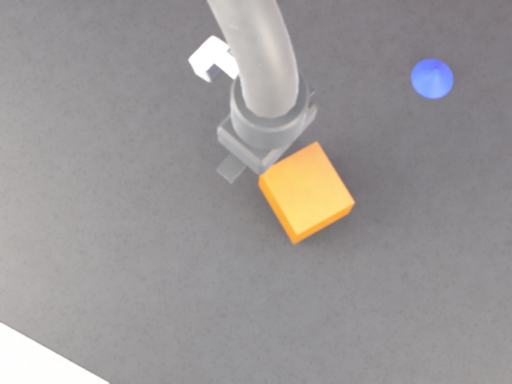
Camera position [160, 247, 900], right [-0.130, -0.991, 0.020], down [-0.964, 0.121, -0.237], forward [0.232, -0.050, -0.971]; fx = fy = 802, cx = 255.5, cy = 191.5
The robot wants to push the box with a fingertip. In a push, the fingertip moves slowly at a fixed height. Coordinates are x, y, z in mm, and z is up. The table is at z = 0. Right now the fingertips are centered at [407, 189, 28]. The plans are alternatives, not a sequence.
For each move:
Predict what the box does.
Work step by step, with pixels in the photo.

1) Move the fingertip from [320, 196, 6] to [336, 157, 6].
Center of mass: [305, 193]
Path: [266, 237] to [298, 219]
Looking along the push, its line passes 19 mm right of the center of mass.
Pushing on the right turns it counterclockwise.
Answer: It slides, and turns counterclockwise by about 20° (seen from above).

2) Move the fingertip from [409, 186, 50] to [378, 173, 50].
Center of mass: [305, 193]
Path: [266, 150] to [281, 175]
Looking along the push, its line passes 16 mm right of the center of mass.
Pushing on the right turns it counterclockwise.
Answer: It slides, and turns counterclockwise by about 10° (seen from above).

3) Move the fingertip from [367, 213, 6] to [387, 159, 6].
Center of mass: [305, 193]
Path: [246, 199] to [291, 176]
Looking along the push, its line passes 29 mm left of the center of mass.
Pushing on the left turns it clockwise.
Answer: It slides, and turns clockwise by about 45° (seen from above).

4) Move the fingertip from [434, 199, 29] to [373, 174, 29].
Center of mass: [305, 193]
Path: [251, 136] to [280, 184]
Looking along the push, its line passes 19 mm right of the center of mass.
Pushing on the right turns it counterclockwise.
Answer: It slides, and turns counterclockwise by about 15° (seen from above).

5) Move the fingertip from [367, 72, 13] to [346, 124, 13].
Center of mass: [305, 193]
Path: [368, 182] to [326, 206]
Looking along the push, its line passes 22 mm left of the center of mass.
Pushing on the left turns it clockwise.
Answer: It slides, and turns clockwise by about 25° (seen from above).

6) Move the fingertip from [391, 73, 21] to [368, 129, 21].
Center of mass: [305, 193]
Path: [365, 160] to [320, 185]
The line of the push goes through the center of mass.
That leaves almost no lever to turn it.
Answer: It slides along with almost no turn.
